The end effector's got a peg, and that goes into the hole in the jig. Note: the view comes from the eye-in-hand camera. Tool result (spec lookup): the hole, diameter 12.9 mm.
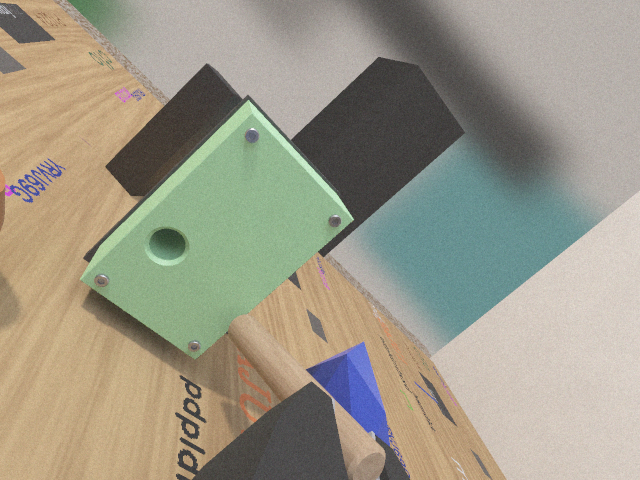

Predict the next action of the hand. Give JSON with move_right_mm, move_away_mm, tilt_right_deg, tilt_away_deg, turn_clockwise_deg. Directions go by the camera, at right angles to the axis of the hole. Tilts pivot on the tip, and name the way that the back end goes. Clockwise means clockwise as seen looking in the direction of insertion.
{"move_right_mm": -30.4, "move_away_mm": -32.5, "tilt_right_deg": -20, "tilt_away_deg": 8, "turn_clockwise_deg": 0}
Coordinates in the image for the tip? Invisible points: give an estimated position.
(241, 327)
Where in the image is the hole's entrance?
(167, 246)
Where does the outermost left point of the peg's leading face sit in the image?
(229, 329)
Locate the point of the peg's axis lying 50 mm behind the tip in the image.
(303, 396)
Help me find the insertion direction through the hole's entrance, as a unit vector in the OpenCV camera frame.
[-0.18, -0.40, 0.90]
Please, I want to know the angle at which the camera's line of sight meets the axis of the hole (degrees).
26 degrees
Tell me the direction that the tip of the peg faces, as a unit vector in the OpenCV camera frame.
[-0.52, -0.28, 0.80]
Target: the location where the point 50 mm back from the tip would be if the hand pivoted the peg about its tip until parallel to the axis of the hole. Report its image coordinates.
(245, 421)
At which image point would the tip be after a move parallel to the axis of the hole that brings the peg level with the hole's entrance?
(241, 324)
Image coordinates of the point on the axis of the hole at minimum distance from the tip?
(166, 248)
